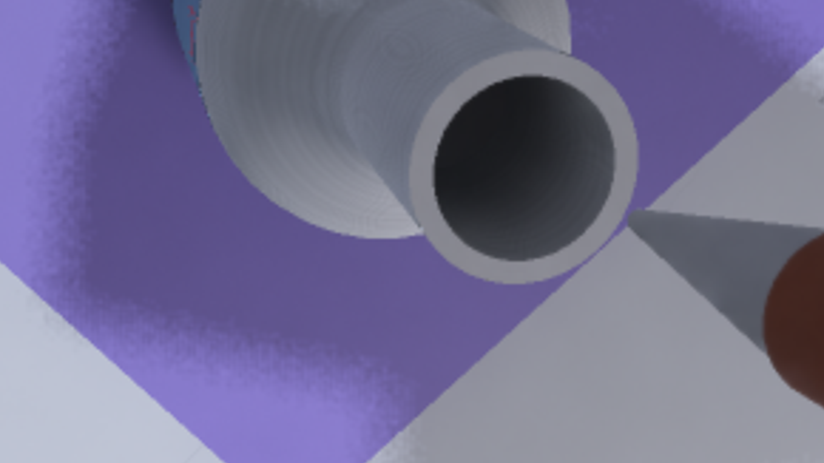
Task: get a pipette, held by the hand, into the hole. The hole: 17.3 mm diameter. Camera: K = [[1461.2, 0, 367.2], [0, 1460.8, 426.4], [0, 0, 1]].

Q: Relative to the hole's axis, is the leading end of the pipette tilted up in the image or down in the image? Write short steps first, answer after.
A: Leading end at (638, 220)
30 mm back along its center line: (783, 286)
If it were straight, that would be at (797, 341)
The difference has a component of 55.8 px up in the image
At about 15.07 px/mm, that's 55.8 / 15.07 = 3.7 mm
Its back end leans asin(3.7 / 30) = 7° that way, so its leading end points down in the image
So: Down

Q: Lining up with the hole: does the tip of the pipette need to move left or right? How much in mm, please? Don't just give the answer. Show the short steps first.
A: Leading end at (638, 220), hole at (525, 170)
Gap along the axis ≈ 16.1 mm
Pushed straight in, it lands at (579, 175)
Its miss has a component of 54.6 px right
Scale that way ≈ 10.48 px/mm
Offset = 54.6 / 10.48 = 5.2 mm
So: Left, 5.2 mm

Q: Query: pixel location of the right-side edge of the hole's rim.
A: (614, 166)

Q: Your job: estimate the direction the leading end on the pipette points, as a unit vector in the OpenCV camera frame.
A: [-0.13, -0.27, 0.95]

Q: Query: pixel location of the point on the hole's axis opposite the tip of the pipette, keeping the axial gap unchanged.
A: (578, 215)
